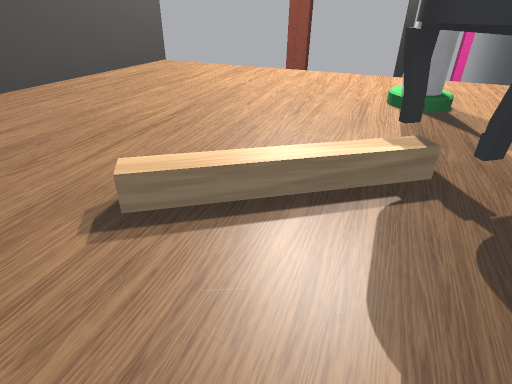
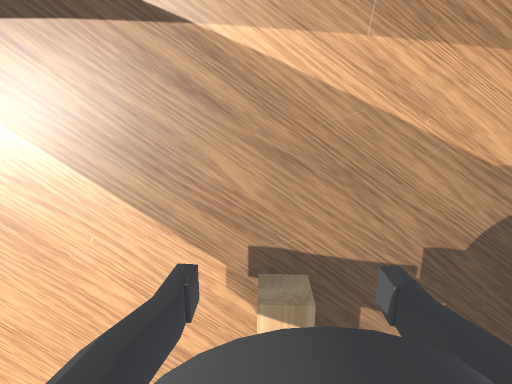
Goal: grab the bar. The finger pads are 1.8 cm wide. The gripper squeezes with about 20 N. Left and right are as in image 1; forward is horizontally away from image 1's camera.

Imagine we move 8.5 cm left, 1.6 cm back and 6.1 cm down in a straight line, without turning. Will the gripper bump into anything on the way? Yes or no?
Yes
